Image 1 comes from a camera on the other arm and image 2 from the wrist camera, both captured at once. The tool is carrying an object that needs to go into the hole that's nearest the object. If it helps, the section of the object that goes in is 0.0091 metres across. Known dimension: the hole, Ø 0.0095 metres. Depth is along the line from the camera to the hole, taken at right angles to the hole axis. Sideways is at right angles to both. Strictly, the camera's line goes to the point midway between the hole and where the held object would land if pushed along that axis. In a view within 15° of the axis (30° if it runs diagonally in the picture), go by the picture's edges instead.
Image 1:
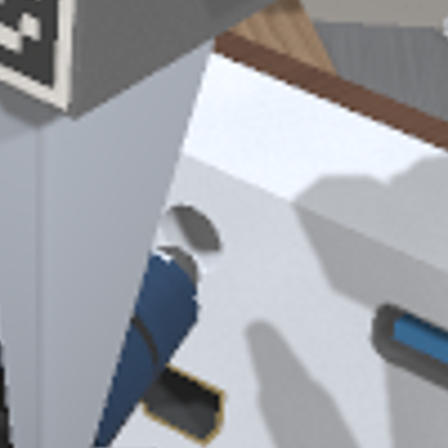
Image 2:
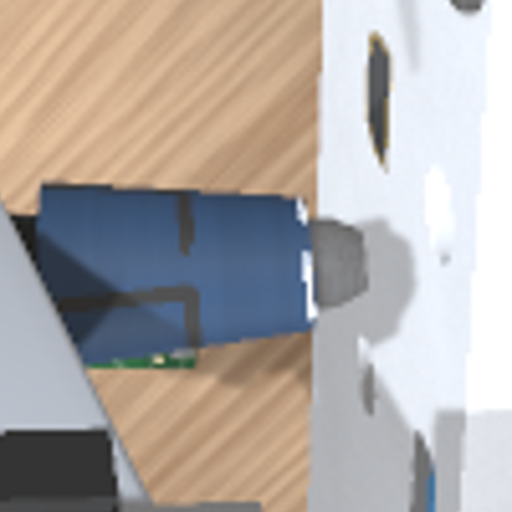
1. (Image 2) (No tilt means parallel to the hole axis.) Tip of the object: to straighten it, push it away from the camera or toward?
Away

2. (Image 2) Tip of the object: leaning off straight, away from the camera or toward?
Toward

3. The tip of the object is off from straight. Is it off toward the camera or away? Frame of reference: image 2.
toward

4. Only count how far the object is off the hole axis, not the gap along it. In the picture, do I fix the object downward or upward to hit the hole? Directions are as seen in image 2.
Fix it upward in the picture.

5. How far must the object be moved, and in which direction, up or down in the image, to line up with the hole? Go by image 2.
4.2 mm up
